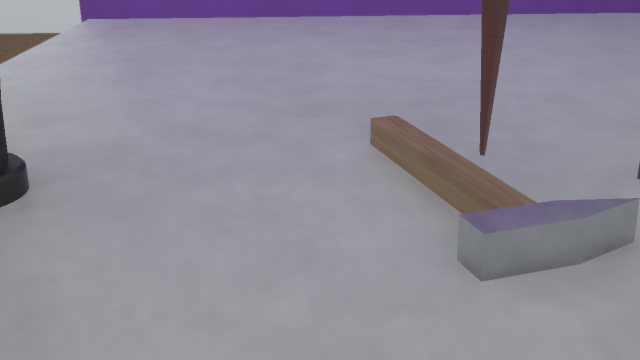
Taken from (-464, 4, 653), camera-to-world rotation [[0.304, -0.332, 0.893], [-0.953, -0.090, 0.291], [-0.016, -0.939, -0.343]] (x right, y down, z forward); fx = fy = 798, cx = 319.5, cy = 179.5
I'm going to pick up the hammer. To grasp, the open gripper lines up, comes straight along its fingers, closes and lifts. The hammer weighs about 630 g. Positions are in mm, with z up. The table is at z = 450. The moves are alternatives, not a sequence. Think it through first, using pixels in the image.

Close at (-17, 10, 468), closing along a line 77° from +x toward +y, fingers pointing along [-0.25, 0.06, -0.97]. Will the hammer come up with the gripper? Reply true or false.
Open fingertips: (476, 209) and (627, 237)
Their height above the table: 18 mm
Way in: clear.
The fingers overlap it by 11 mm from their tips.
They meet a corner or a slope.
That's too steep for friction to hold.
Answer: false

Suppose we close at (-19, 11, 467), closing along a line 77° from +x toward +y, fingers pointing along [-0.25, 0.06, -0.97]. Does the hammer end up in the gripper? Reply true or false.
Open fingertips: (473, 212) and (625, 240)
Their height above the table: 17 mm
Way in: clear.
The fingers overlap it by 13 mm from their tips.
They meet a corner or a slope.
That's too steep for friction to hold.
Answer: false
